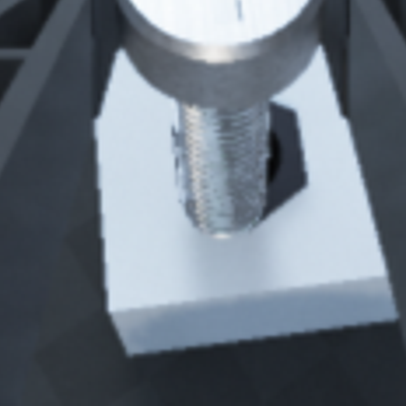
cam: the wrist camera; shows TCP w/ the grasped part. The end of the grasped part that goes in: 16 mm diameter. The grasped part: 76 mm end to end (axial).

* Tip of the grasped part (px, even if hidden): (223, 200)
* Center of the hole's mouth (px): (239, 154)
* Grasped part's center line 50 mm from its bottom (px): (221, 59)
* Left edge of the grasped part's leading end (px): (184, 199)
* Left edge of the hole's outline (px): (196, 153)
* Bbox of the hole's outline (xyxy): [196, 112, 281, 196]
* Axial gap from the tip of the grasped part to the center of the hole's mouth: 1.4 mm
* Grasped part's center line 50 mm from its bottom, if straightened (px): (221, 109)
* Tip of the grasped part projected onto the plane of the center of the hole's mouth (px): (223, 202)
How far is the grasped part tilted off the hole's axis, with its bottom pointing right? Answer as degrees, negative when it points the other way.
0.1
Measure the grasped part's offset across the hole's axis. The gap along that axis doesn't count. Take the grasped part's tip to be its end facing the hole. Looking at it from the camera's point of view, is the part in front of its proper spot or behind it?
front
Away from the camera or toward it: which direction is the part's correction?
Away from the camera.
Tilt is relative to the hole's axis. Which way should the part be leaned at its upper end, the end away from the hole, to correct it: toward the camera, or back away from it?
Toward the camera
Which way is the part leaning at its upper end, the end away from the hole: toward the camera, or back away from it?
Back away from it
